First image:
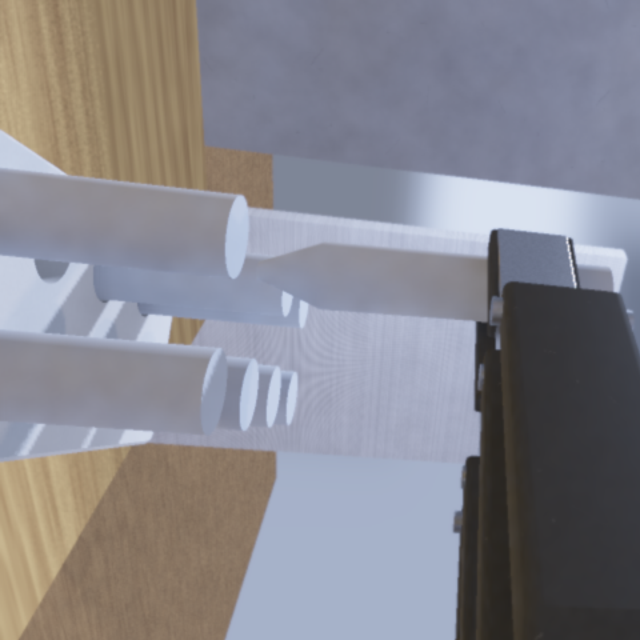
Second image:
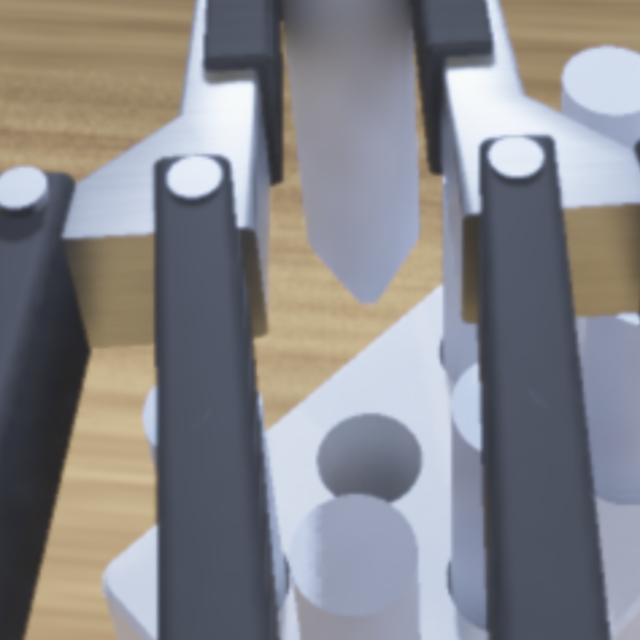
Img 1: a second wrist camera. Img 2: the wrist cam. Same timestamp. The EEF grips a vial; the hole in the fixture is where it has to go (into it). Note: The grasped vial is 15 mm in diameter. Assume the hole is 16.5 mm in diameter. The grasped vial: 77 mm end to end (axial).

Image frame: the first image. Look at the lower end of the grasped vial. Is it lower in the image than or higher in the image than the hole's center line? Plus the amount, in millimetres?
Lower, 1.0 mm
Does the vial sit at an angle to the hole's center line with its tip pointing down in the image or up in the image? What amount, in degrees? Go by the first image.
Down, 1 deg
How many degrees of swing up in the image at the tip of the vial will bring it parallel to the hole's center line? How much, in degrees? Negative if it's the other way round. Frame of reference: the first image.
+1
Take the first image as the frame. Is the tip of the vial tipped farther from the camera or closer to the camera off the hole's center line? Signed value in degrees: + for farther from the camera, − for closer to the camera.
0
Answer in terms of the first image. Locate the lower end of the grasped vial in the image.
[258, 270]
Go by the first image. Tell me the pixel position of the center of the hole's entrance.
[54, 244]
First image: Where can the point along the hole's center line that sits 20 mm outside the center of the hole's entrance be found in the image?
[156, 254]
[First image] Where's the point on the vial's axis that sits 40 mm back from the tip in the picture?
[444, 285]
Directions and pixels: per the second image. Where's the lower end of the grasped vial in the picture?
[367, 293]
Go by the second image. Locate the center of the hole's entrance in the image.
[369, 459]
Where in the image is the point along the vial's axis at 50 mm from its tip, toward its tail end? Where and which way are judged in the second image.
[347, 15]
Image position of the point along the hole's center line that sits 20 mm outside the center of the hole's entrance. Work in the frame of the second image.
[364, 382]
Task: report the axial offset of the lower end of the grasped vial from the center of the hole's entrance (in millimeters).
40.6 mm
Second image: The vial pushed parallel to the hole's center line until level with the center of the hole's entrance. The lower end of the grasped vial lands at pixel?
[377, 459]
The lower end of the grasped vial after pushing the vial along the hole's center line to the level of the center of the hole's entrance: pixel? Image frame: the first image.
[55, 249]
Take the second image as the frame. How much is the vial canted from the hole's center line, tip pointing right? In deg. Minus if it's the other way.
+1
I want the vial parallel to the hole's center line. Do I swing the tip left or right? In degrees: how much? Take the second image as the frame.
Left, 1 deg
